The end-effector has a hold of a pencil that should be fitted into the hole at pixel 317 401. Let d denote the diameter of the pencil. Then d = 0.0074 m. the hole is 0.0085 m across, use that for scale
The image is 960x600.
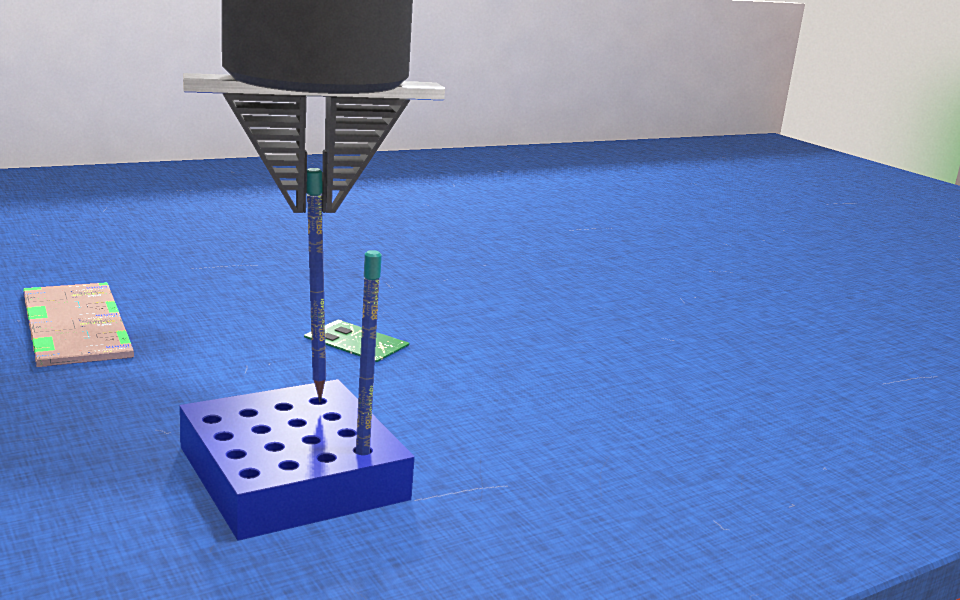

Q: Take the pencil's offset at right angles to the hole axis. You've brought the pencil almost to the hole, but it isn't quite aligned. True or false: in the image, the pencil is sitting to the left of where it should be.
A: False

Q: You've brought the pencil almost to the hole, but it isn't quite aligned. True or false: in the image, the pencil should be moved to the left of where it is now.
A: True

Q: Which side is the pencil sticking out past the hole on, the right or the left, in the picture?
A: right

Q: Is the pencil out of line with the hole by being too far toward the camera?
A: Yes

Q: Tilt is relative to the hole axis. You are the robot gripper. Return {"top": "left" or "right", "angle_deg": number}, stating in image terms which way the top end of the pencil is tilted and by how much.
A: {"top": "left", "angle_deg": 3}

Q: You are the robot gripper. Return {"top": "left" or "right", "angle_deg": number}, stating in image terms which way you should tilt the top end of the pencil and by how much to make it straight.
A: {"top": "right", "angle_deg": 3}
